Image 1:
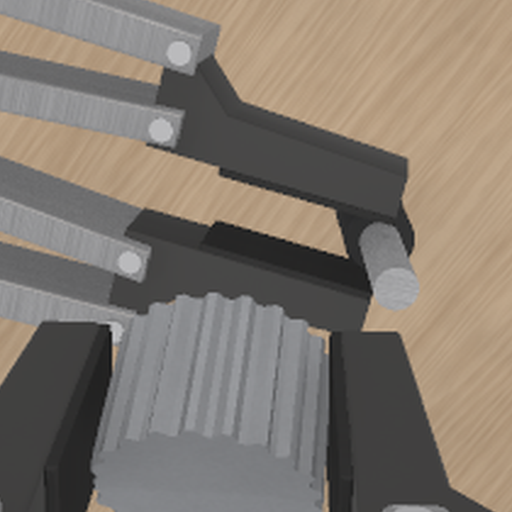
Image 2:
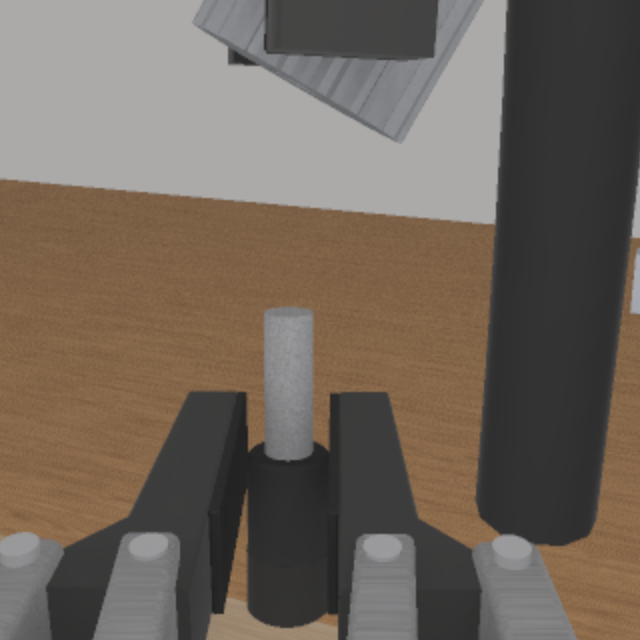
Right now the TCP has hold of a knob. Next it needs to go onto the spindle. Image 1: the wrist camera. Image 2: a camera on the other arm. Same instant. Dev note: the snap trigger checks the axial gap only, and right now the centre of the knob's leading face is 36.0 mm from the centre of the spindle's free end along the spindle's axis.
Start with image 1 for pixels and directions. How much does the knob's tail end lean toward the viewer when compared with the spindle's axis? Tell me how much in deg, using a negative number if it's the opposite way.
-27.4
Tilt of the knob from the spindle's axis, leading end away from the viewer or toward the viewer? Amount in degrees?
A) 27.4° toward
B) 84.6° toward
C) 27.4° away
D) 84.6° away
A
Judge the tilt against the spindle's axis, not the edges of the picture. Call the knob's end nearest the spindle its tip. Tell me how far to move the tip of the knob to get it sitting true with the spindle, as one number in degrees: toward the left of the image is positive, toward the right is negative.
10.9°
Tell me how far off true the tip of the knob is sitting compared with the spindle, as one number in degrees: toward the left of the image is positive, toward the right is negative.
-10.9°
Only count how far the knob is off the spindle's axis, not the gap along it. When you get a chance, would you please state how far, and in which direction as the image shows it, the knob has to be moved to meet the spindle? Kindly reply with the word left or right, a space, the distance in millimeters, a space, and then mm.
right 28.3 mm
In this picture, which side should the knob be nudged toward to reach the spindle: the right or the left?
It should be nudged toward the right.
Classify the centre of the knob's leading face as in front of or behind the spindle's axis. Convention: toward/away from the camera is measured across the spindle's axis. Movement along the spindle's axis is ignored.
In front
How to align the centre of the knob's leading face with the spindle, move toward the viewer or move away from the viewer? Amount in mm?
Away, 9.0 mm
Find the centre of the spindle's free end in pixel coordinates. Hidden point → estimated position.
(396, 289)
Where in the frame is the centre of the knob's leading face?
(226, 360)
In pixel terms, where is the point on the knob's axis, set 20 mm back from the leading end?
(206, 489)
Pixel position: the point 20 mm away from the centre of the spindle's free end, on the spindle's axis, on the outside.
(413, 338)
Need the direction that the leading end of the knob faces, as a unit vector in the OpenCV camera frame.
[0.09, -0.69, 0.72]
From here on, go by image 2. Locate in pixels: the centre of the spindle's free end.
(288, 312)
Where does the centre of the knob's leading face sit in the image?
(298, 84)
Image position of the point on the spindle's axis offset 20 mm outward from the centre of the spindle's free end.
(288, 192)
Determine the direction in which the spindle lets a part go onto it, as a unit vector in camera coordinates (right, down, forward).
[-0.01, 0.99, 0.12]
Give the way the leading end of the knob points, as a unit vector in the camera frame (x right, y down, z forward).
[-0.50, 0.86, 0.10]
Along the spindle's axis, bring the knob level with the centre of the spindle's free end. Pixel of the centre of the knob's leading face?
(297, 357)
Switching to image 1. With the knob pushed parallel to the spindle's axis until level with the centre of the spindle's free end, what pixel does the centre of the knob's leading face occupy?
(230, 266)
